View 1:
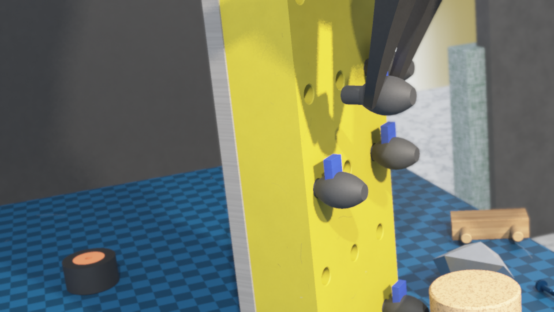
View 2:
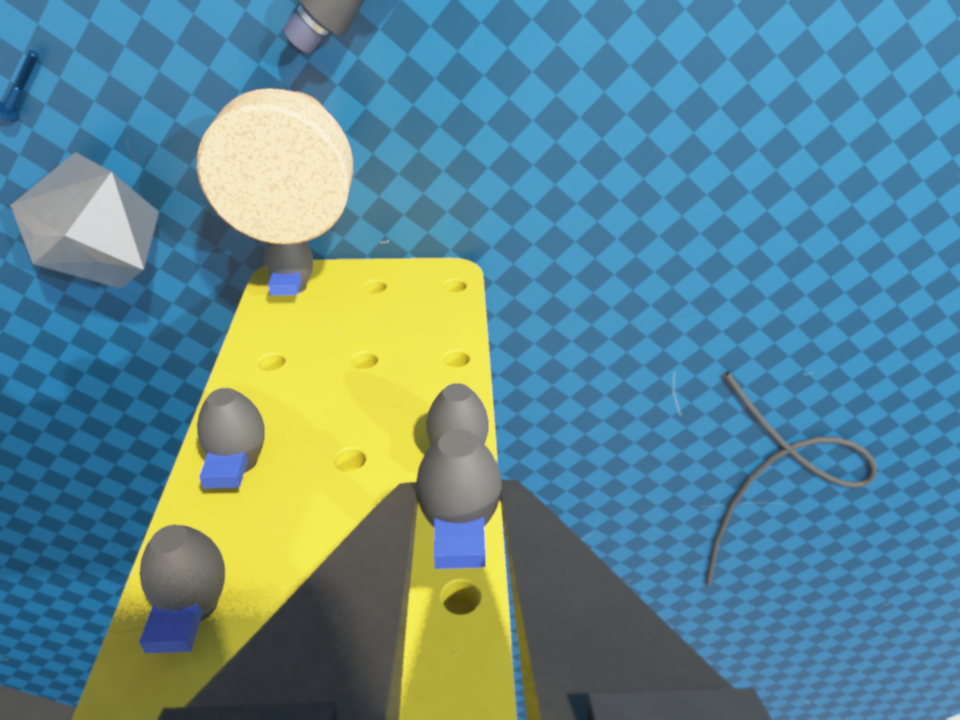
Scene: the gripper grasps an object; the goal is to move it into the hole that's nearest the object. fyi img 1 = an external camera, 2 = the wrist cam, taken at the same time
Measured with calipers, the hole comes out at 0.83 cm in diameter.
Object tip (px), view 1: [344, 94]
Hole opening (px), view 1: [309, 94]
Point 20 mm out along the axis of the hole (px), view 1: [350, 95]
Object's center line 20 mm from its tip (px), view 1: [388, 95]
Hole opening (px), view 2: [460, 596]
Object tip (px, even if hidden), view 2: [459, 549]
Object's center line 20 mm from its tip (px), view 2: [458, 484]
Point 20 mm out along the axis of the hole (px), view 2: [459, 540]
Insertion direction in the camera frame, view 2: [-0.01, 0.78, 0.62]
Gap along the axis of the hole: 17.0 mm
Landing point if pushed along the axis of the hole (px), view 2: [460, 596]
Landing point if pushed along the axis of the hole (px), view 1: [309, 94]
